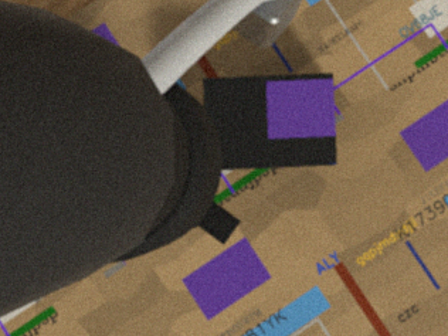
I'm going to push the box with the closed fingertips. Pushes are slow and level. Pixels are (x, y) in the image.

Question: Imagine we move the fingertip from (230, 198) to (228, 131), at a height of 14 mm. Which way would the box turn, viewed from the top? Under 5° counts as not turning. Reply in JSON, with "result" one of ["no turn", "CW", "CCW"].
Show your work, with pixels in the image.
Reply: In the image, it goes mostly up.
The center of mass is at (271, 123).
The push's line passes left of the center of mass.
Pushing up, left of the center of mass, turns it clockwise.
Answer: {"result": "CW"}
